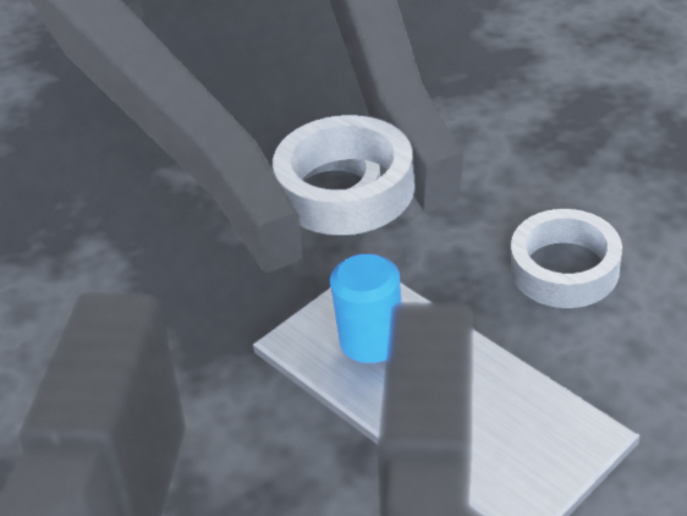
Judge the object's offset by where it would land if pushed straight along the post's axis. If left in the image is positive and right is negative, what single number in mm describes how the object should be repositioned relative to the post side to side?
-1.6 mm
